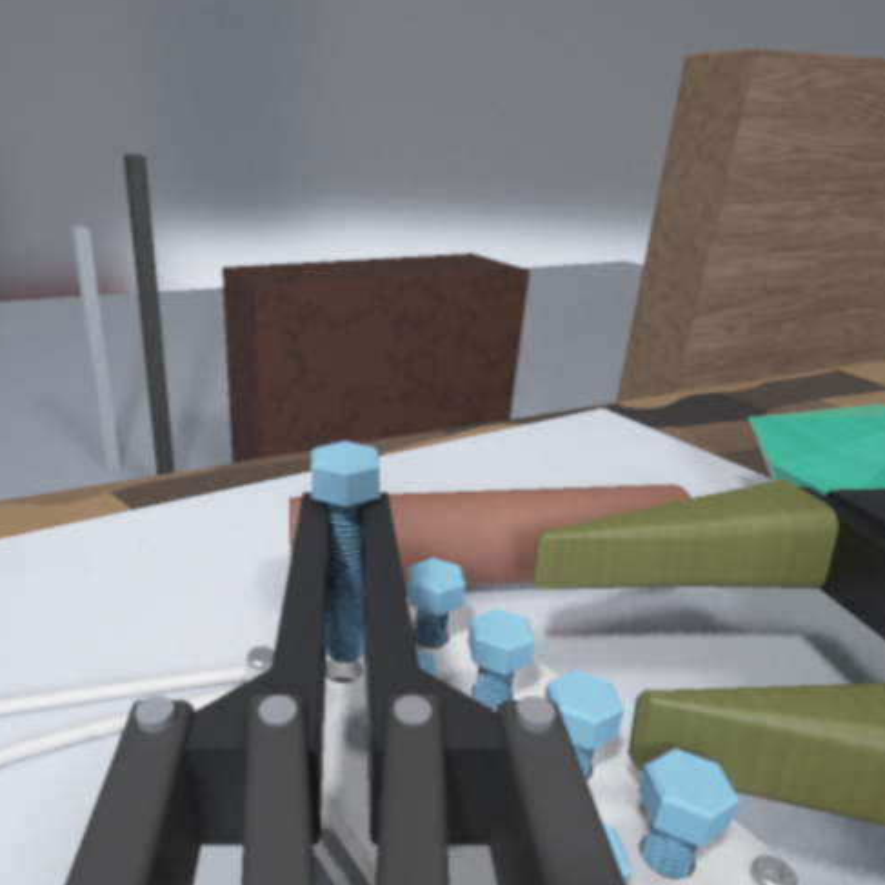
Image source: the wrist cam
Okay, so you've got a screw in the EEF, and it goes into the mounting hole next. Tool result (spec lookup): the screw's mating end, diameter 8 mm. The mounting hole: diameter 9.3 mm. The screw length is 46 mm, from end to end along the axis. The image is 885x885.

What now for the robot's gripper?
Shift the screw 9 mm farther from the camera. Then push it straight in.
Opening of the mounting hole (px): (342, 669)
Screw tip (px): (345, 652)
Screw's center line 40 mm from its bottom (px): (345, 482)
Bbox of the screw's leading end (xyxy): [327, 641, 363, 664]
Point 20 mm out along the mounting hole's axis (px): (344, 597)
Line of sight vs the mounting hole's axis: 49 degrees
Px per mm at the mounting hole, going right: 4.3
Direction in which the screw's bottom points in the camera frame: [0.00, 0.90, 0.45]
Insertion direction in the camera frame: [-0.02, 0.89, 0.46]
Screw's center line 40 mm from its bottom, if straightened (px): (349, 483)
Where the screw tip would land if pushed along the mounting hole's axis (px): (343, 697)
